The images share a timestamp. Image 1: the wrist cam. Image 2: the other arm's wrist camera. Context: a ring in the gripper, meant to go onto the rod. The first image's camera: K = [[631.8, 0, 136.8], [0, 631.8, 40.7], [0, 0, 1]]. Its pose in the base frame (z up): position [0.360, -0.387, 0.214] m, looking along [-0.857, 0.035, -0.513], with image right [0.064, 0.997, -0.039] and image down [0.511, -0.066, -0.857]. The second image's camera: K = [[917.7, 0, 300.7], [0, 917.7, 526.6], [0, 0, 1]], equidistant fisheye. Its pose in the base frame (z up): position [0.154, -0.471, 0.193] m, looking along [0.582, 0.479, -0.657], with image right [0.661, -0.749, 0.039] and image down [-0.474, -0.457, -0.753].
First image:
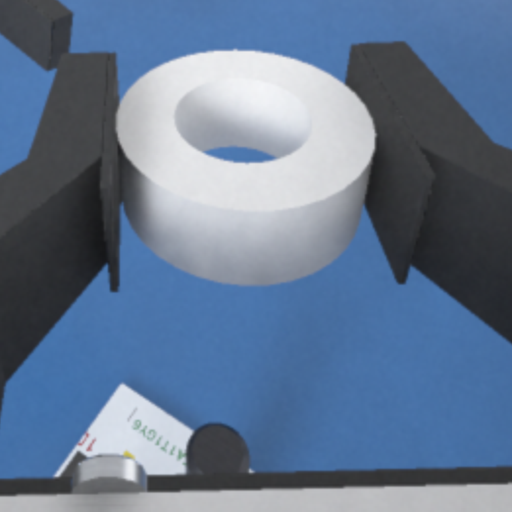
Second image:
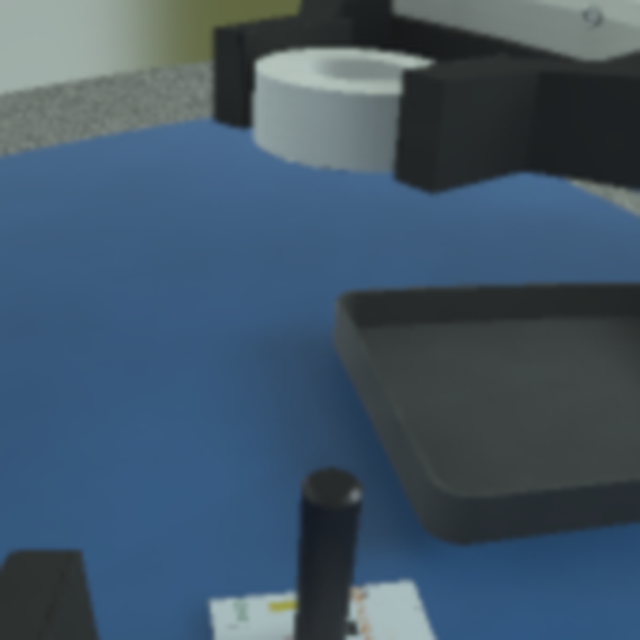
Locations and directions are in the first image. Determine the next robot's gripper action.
It's lined up and straight, so push it straight on.
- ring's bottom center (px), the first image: (237, 187)
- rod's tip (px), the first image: (217, 451)
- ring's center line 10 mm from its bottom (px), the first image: (240, 138)
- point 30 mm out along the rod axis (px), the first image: (221, 372)
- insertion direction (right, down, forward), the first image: [0.04, 0.86, 0.51]
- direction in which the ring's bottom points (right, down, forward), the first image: [0.04, 0.86, 0.51]
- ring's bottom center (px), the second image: (354, 141)
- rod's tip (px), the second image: (332, 482)
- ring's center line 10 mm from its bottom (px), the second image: (357, 90)
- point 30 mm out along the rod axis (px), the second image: (340, 371)
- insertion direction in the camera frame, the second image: [-0.04, 0.75, 0.66]
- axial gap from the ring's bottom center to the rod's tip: 80.3 mm
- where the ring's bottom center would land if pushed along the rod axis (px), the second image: (330, 479)
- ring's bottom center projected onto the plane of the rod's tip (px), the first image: (222, 453)
